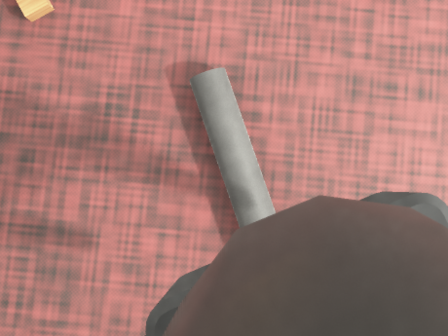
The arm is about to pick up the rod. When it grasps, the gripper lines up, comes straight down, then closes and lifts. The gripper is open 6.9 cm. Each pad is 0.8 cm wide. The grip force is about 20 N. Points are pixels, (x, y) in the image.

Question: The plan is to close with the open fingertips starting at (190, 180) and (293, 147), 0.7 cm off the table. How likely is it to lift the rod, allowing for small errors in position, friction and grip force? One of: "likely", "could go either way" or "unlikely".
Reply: likely
